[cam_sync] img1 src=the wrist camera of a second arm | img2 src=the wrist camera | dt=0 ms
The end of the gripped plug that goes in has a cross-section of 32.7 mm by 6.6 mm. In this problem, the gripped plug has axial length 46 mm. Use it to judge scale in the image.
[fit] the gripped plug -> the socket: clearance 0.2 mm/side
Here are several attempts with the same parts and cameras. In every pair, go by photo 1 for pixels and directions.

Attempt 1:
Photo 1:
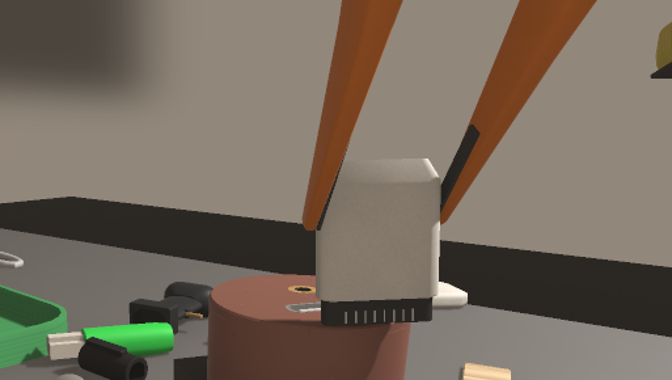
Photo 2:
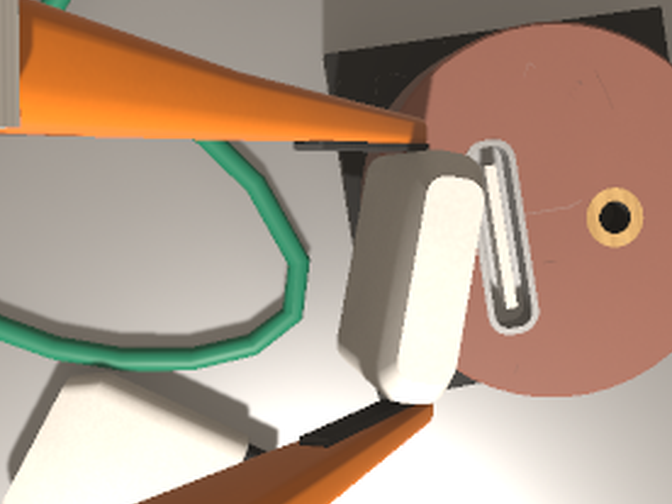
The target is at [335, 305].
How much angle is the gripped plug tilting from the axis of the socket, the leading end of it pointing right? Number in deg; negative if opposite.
5.3

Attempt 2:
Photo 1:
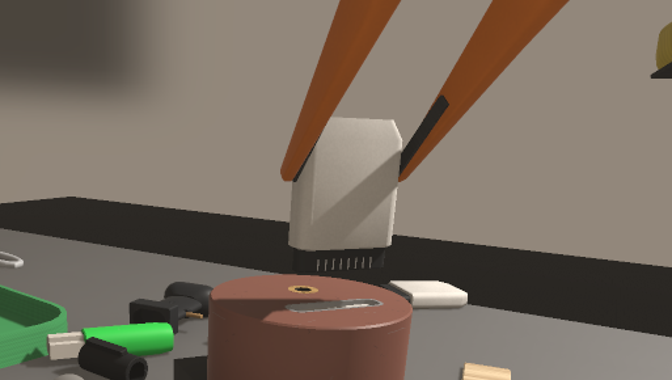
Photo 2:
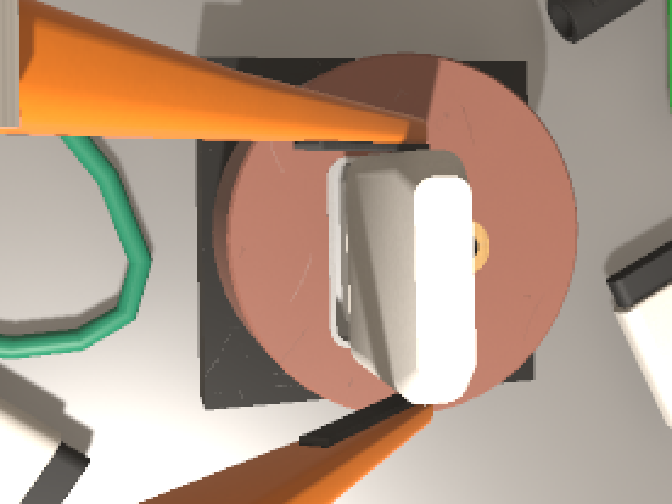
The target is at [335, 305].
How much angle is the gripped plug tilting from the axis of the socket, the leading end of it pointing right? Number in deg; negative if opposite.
0.0

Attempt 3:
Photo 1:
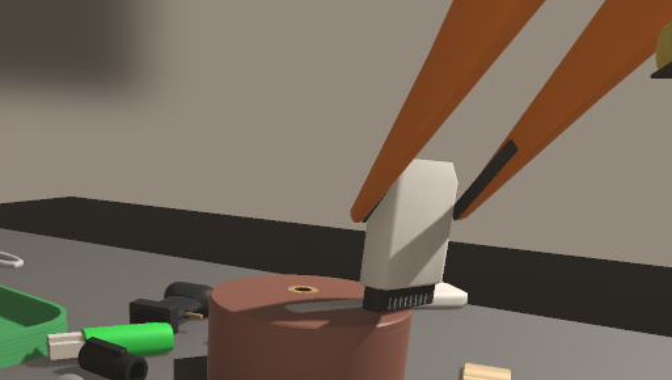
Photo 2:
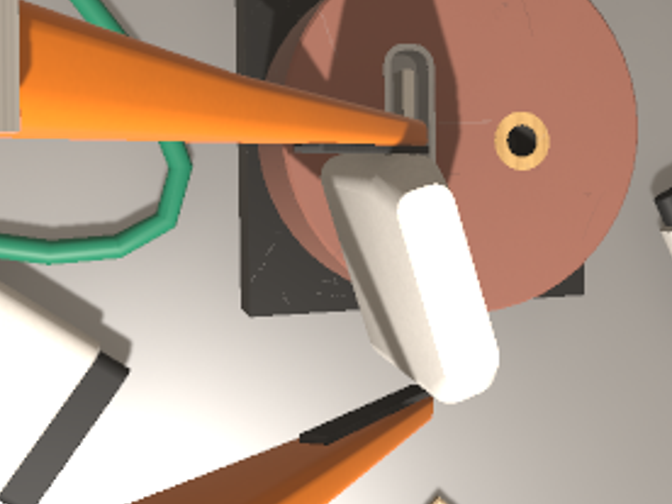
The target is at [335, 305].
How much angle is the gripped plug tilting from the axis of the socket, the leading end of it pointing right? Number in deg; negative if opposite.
-1.6

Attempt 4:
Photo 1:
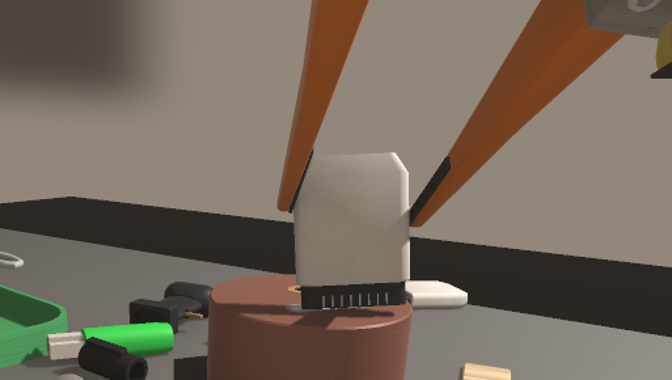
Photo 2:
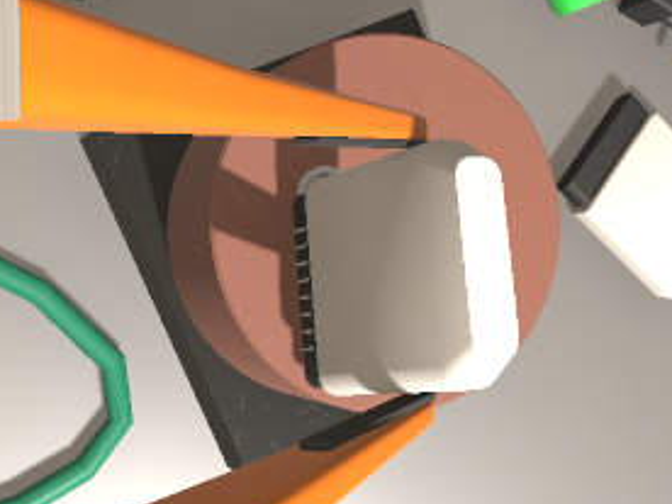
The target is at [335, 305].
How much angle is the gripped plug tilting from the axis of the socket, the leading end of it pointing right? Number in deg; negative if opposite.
6.8

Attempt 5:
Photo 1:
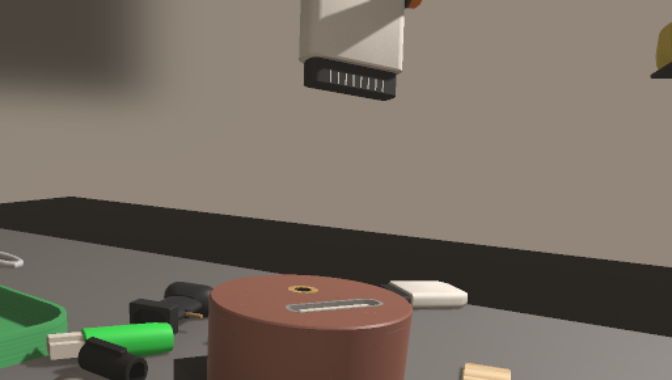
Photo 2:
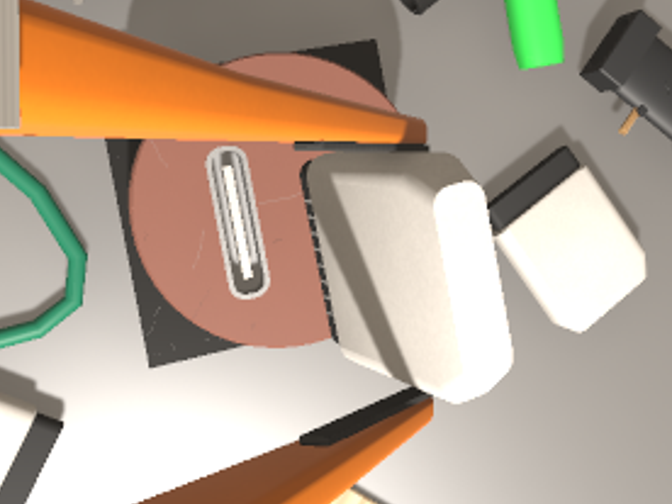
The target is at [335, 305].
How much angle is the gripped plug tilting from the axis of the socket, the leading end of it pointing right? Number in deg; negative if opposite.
3.1

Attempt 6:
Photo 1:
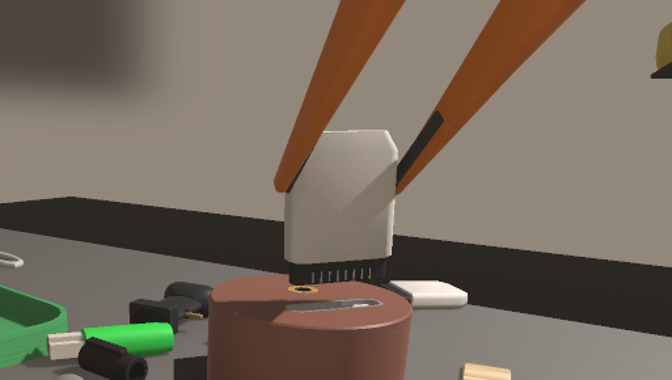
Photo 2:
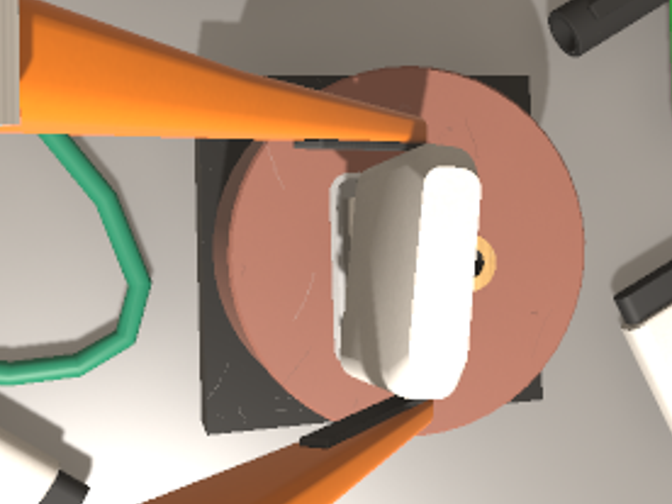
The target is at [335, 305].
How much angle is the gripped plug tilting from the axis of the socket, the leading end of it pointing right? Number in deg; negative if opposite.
2.8
